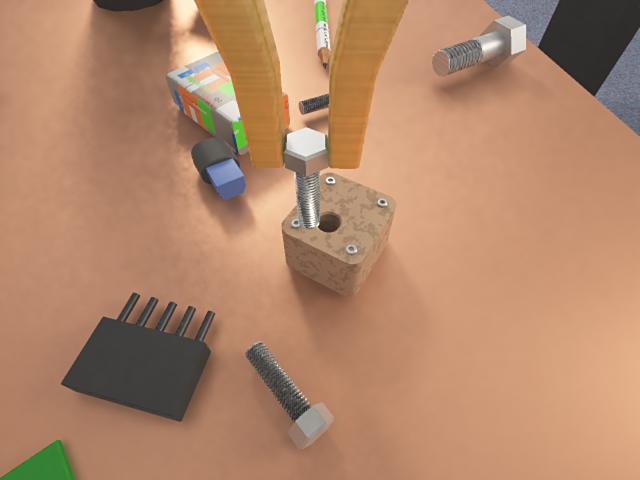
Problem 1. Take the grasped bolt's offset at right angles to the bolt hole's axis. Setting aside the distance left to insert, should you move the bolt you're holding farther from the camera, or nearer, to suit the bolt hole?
Farther
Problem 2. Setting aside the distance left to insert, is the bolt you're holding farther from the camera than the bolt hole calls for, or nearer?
Nearer
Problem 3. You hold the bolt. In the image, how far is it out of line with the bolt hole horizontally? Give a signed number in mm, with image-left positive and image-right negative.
+7.3 mm
